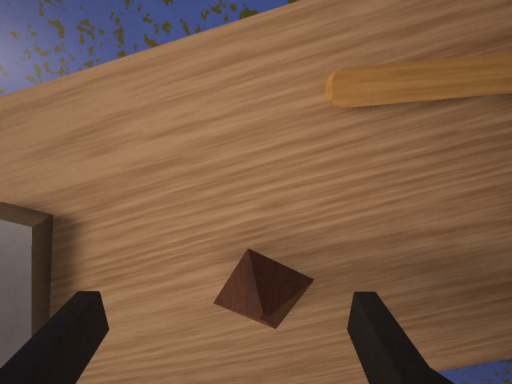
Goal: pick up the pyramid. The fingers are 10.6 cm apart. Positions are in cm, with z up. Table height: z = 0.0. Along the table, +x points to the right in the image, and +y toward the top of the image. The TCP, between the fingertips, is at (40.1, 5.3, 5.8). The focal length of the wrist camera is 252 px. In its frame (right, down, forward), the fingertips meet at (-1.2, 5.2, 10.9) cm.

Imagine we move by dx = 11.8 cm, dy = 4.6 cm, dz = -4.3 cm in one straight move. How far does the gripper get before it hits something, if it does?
All the way
